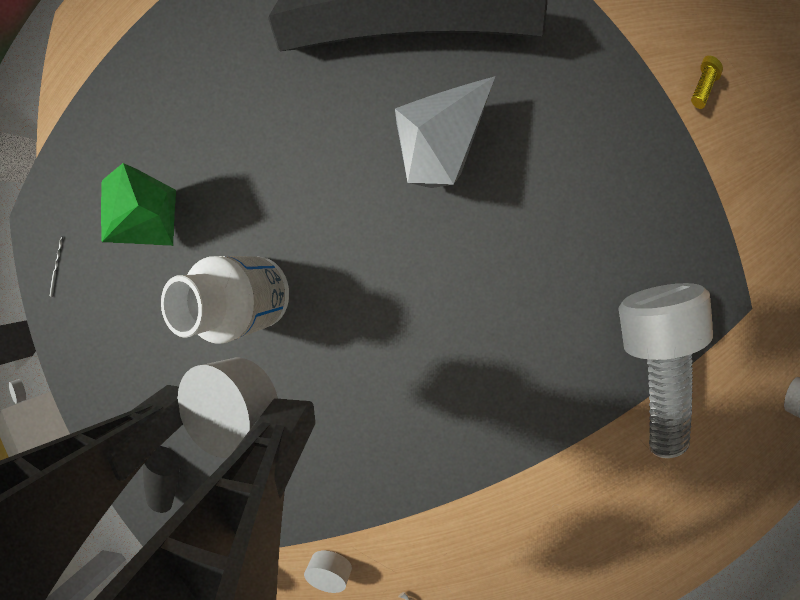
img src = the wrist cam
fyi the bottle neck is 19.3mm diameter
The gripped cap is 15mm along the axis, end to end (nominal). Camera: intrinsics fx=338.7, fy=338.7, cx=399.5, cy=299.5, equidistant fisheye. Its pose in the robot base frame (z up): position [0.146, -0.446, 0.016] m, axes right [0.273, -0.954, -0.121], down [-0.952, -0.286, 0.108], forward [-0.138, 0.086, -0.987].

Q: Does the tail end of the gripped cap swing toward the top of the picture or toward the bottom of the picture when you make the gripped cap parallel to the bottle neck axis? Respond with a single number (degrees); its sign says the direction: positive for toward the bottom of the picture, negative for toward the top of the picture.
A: +8
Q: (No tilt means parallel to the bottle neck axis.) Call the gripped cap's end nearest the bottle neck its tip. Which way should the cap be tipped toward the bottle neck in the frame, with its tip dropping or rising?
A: rising
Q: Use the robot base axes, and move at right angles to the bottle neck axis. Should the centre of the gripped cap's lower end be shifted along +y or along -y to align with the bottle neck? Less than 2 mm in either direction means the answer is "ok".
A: +y
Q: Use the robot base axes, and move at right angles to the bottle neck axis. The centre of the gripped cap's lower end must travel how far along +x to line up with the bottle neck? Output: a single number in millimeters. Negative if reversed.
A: +17.7
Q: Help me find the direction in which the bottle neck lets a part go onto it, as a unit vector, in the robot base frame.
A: [0.00, 0.00, -1.00]
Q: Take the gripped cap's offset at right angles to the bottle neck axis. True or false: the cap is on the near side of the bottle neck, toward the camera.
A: True
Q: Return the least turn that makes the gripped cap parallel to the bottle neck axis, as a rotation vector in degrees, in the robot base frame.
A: [4, -6, 0]
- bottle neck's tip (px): (180, 306)
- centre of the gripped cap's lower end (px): (243, 399)
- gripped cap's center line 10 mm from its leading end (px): (221, 408)
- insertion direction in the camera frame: [0.12, -0.11, 0.99]
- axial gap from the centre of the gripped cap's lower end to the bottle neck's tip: 3.5 mm
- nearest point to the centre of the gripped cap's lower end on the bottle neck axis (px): (172, 308)
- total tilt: 8°
